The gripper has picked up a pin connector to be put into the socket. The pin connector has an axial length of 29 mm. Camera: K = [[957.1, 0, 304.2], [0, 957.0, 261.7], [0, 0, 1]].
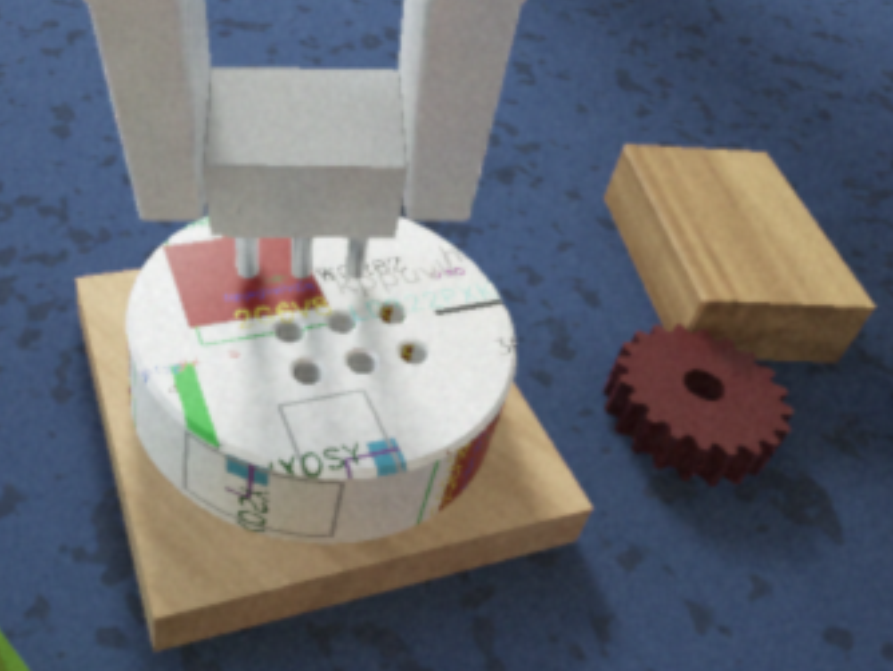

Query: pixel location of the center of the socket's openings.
(351, 340)
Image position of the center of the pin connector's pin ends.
(301, 247)
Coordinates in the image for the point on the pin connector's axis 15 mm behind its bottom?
(303, 186)
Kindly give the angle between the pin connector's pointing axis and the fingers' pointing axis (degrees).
13
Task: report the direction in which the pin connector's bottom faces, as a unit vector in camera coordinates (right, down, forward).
[-0.02, 0.56, 0.83]
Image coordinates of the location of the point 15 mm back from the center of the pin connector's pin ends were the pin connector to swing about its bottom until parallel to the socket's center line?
(312, 167)
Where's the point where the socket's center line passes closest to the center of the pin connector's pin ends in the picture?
(354, 325)
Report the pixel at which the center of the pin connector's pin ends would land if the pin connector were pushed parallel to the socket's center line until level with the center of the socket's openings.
(299, 263)
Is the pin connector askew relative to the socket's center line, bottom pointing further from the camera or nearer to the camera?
further
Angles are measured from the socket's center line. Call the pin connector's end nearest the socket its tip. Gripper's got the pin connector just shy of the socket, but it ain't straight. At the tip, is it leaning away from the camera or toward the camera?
Away
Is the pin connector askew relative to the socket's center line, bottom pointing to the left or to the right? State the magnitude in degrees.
3° right
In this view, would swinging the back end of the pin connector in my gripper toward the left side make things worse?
Yes
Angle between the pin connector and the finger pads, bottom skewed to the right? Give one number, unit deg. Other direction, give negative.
-1
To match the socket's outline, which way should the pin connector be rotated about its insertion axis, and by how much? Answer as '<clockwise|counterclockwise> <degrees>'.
counterclockwise 18
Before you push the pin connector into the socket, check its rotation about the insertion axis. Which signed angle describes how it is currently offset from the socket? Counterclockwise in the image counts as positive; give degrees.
-18°
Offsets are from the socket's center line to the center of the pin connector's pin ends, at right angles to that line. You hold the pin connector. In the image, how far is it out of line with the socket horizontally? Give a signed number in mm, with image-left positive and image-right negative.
+9.4 mm
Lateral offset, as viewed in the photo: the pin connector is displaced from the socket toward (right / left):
Left
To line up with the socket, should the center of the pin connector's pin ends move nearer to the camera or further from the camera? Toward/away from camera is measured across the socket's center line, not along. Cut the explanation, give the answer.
nearer
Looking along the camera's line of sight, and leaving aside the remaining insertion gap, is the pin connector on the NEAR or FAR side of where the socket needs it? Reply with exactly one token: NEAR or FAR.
FAR
